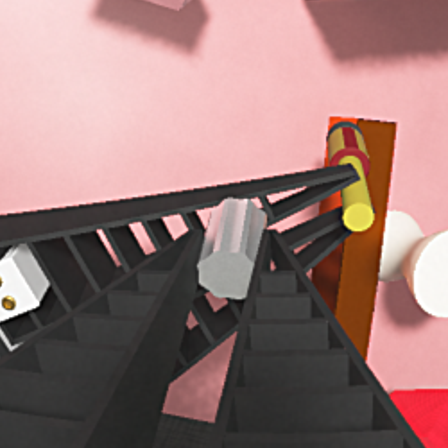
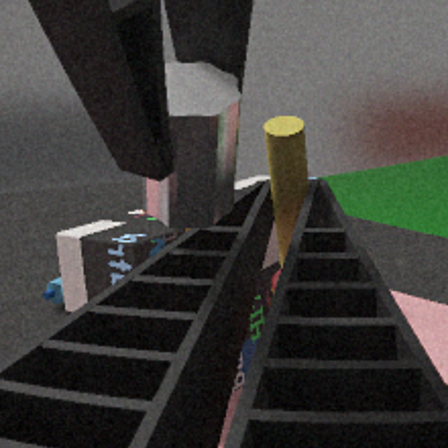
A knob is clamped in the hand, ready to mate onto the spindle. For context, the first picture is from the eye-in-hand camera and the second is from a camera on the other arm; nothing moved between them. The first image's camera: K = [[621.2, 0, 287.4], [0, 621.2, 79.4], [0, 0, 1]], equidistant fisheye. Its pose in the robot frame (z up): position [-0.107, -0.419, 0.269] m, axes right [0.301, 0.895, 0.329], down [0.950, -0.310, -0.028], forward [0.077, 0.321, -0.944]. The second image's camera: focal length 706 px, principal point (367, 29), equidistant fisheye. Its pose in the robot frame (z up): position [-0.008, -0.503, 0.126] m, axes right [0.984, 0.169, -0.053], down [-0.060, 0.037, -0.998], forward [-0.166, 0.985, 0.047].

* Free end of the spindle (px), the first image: (358, 217)
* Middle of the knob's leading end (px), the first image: (238, 221)
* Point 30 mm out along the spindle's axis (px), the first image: (367, 267)
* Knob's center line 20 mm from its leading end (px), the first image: (230, 266)
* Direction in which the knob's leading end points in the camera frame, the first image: [0.04, -0.38, 0.92]
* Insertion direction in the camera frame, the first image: [0.04, -0.18, 0.98]
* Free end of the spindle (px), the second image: (284, 125)
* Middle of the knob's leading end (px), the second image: (187, 199)
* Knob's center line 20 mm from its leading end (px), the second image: (189, 106)
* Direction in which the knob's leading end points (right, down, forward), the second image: [-0.16, 0.88, 0.45]
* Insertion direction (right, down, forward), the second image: [0.03, 0.93, 0.37]
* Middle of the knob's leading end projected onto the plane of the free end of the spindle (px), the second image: (189, 210)
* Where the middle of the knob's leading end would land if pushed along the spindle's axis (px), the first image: (239, 217)
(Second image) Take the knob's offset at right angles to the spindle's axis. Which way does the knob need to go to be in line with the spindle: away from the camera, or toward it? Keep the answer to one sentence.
It needs to go away from the camera.
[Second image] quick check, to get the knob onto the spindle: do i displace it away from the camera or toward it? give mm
away from the camera, 26.5 mm
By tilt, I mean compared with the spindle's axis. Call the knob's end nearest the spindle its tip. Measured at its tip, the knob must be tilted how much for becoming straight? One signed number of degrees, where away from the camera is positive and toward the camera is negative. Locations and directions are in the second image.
-7°
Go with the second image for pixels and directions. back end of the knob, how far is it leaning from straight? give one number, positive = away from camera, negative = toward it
-7°
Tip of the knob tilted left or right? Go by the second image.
Left
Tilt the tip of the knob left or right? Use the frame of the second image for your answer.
Right
